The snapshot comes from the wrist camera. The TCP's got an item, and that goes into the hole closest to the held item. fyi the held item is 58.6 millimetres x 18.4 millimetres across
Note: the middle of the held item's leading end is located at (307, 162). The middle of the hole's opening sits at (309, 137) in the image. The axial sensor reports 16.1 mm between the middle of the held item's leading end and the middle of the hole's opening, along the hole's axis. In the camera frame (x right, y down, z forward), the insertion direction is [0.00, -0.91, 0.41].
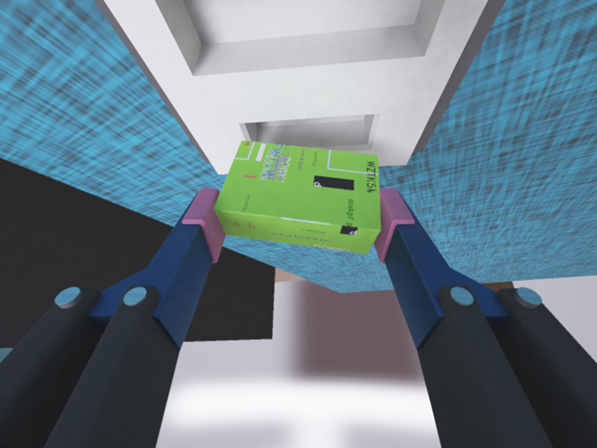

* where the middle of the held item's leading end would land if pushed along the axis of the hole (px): (307, 135)
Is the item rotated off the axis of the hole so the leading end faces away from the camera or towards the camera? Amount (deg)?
away, 9°
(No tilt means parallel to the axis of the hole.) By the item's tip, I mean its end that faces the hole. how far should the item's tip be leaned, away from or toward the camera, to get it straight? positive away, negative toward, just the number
-9°
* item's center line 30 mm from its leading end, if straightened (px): (308, 222)
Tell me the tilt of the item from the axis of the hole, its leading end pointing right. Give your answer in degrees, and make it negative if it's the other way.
8
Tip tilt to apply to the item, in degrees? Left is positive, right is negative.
+8°
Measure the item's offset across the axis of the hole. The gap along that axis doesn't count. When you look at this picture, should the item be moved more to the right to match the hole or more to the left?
right
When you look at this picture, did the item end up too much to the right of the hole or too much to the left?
left
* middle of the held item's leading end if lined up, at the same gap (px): (309, 164)
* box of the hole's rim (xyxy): [244, 117, 375, 153]
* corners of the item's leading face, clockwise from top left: (243, 140), (376, 154), (366, 183), (249, 169)
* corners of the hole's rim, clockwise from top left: (244, 126), (375, 117), (367, 147), (254, 153)
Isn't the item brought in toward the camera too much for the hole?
Yes
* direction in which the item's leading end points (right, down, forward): [0.15, -0.83, 0.53]
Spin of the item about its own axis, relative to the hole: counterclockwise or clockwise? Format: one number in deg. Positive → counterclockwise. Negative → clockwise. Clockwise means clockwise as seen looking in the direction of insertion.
-5
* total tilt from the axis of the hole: 12°
